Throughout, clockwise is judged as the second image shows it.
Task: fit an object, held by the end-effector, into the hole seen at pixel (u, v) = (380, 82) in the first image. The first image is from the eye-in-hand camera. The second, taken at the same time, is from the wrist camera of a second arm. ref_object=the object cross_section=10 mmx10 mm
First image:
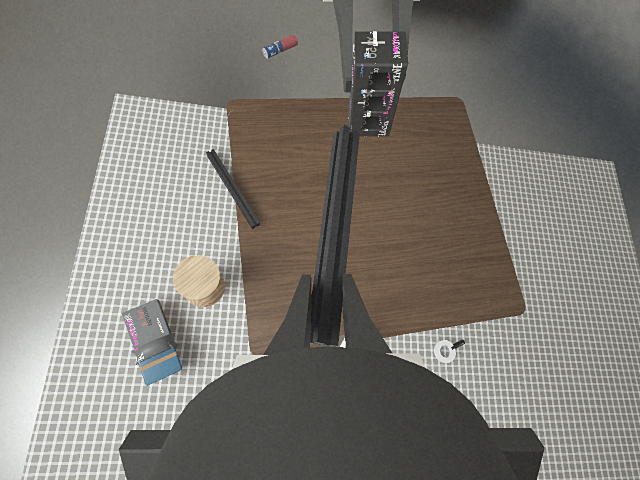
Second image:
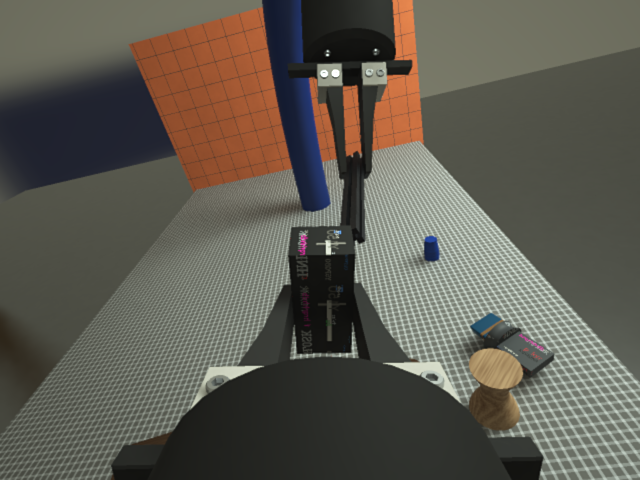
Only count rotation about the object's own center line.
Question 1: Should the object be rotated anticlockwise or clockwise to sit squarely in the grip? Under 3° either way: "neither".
Clockwise
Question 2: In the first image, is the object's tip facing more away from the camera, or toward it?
Away
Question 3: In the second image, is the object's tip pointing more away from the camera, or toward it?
Toward
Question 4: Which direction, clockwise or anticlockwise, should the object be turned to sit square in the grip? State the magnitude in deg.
Clockwise, 31°
